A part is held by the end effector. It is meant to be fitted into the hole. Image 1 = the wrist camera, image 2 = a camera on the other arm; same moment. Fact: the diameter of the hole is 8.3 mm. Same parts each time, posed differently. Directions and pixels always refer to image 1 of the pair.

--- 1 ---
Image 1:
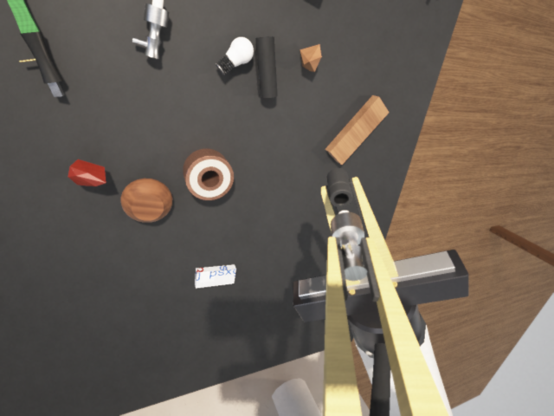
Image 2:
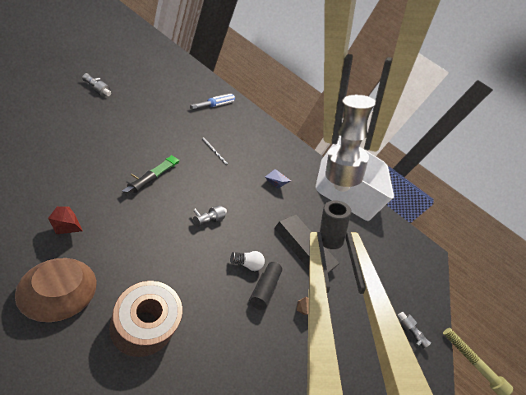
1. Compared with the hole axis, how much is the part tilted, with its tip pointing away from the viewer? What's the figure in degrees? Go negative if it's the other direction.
0
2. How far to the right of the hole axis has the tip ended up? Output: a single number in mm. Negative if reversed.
0.0
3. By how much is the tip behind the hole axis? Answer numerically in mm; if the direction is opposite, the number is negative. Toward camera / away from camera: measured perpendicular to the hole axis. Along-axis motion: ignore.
0.0
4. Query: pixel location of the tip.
[344, 215]
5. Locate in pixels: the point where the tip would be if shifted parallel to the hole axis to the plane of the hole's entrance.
[341, 199]

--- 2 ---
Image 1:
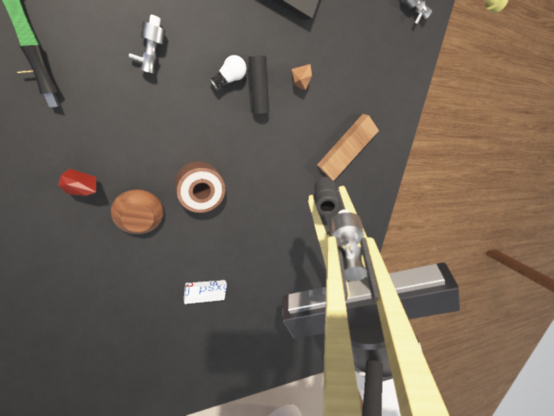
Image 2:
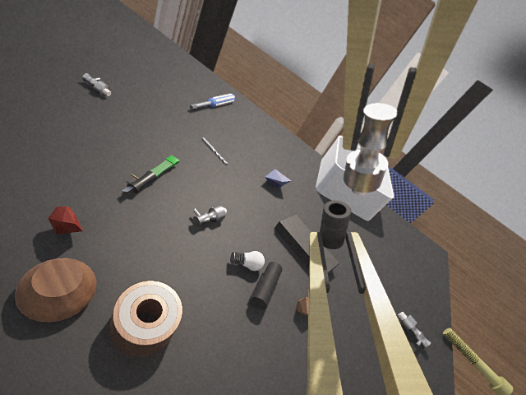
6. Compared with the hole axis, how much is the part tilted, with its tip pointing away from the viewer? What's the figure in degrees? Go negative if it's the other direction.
-5
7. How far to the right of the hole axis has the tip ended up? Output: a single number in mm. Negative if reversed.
8.3
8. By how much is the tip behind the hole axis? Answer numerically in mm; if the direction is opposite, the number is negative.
-1.3
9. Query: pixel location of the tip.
[343, 214]
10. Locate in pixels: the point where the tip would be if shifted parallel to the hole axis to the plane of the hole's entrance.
[341, 202]
